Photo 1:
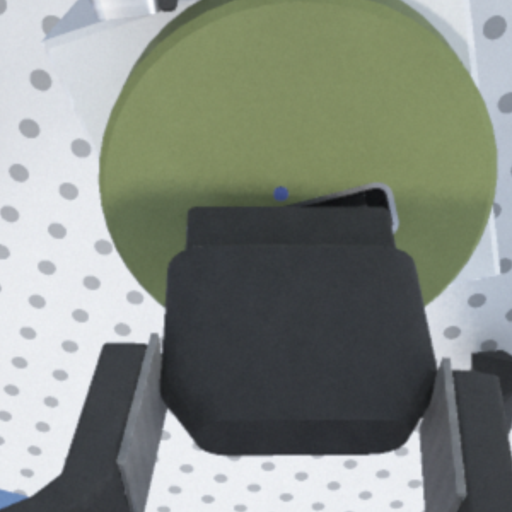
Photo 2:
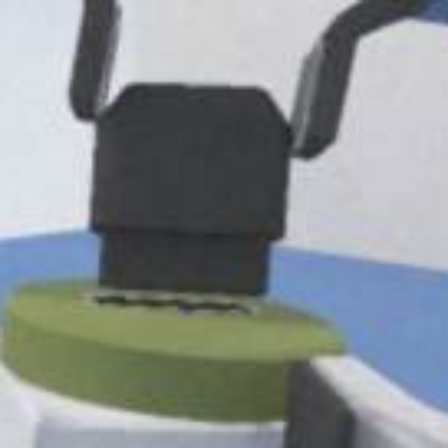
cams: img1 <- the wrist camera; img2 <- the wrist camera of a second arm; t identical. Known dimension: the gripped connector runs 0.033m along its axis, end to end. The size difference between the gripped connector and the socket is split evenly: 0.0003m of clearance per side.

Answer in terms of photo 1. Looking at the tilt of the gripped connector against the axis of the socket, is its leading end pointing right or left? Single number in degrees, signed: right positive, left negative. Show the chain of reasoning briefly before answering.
Leading end at (287, 224)
30 mm back along its center line: (301, 417)
If it were straight, that would be at (292, 370)
The difference has a component of 7.6 px right
At about 9.32 px/mm, that's 7.6 / 9.32 = 0.8 mm
Its back end leans asin(0.8 / 30) = 2° that way, so its leading end points left
Answer: -2
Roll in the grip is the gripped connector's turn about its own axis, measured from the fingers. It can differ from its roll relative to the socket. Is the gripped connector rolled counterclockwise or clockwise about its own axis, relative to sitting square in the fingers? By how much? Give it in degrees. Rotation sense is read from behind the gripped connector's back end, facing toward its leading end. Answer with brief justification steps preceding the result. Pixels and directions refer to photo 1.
Across its leading end, its midline runs from (187, 224) to (386, 225)
Square in the fingers, that would run from (187, 226) to (386, 223)
So it's rolled about 2° clockwise
Answer: 2° clockwise
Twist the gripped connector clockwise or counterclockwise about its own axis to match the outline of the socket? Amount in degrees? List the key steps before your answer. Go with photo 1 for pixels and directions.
Across its leading end, its midline runs from (187, 224) to (386, 225)
Matched to the socket, that would run from (194, 246) to (386, 201)
So it's rolled about 19° clockwise
Answer: 19° counterclockwise
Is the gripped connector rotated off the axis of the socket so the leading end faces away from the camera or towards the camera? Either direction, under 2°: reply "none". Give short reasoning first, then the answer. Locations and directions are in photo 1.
If it were straight, the gripped connector would be seen about 30° from end-on
It's seen about 46° from end-on
Its back end leans 46 - 30 = 16° away from the camera, so its leading end points towards the camera
Answer: Towards
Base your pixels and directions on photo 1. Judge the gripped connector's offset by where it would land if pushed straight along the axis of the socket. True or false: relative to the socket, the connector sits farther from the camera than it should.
False
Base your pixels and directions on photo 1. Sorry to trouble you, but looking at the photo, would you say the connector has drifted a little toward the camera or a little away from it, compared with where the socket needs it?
toward
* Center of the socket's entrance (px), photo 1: (293, 233)
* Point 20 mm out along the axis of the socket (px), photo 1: (297, 318)
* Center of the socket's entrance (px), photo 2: (171, 304)
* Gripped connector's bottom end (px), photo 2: (181, 291)
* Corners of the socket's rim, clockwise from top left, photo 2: (85, 295), (239, 303), (258, 313), (98, 305)
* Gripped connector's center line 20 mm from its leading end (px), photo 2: (189, 168)
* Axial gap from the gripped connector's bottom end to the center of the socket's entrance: 2.9 mm
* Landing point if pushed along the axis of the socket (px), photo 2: (178, 308)
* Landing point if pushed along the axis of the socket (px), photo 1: (287, 214)
